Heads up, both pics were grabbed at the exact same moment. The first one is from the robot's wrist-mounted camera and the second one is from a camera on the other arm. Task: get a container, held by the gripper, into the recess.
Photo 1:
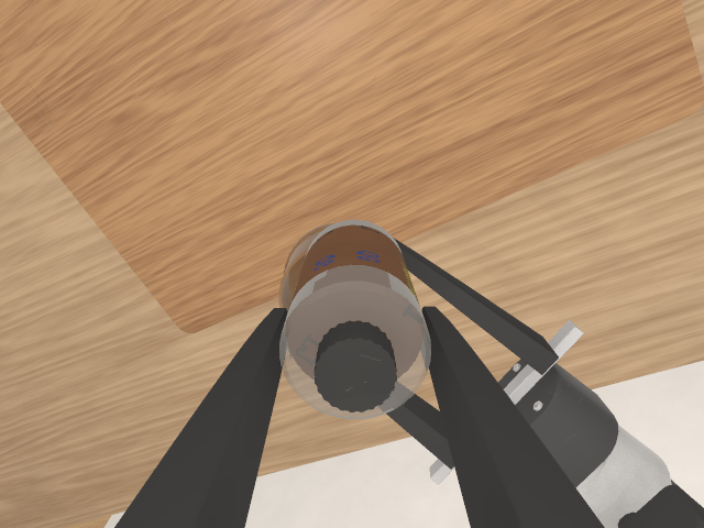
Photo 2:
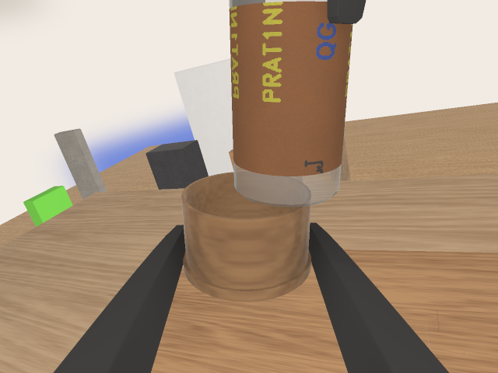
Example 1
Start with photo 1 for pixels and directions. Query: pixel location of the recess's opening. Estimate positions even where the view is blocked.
(337, 299)
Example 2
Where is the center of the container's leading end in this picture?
(354, 267)
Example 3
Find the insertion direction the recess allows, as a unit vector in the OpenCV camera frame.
[0.00, -0.28, 0.96]
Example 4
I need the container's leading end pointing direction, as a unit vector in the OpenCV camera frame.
[0.00, -0.28, 0.96]
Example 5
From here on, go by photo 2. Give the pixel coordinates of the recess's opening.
(246, 191)
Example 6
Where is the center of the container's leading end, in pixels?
(286, 187)
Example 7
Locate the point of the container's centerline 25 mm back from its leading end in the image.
(287, 132)
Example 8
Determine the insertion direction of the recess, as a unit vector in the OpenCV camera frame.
[0.01, 0.94, 0.35]
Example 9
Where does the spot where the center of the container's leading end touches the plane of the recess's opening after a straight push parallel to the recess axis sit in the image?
(286, 188)
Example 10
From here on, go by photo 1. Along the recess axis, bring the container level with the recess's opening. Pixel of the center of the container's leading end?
(354, 266)
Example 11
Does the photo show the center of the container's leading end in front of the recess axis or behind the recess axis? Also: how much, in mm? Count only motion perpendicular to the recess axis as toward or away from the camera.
In front, 16.4 mm
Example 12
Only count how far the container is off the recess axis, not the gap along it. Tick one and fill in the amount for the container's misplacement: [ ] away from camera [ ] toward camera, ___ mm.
Toward camera, 16.4 mm
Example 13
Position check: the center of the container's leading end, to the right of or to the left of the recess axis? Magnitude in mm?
Right, 7.3 mm
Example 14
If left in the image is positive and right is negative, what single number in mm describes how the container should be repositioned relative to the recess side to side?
+7.3 mm
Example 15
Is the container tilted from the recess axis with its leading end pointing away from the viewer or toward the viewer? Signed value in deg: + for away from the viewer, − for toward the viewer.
0
